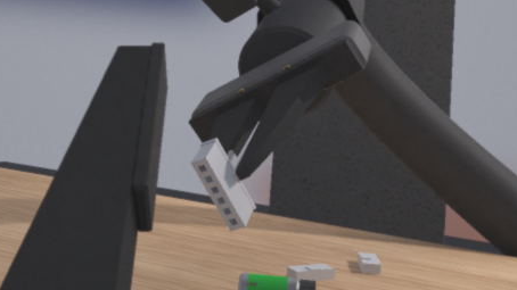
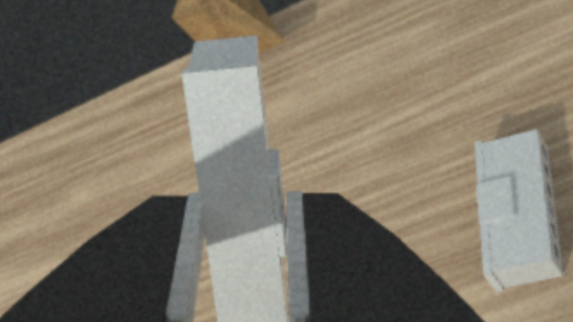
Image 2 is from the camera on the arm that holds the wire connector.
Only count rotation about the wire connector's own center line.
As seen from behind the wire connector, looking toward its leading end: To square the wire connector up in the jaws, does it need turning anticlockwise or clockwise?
clockwise

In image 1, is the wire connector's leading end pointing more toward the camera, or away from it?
toward

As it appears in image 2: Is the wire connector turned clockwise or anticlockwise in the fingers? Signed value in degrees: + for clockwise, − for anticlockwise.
-5

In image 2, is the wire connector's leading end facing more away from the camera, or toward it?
away
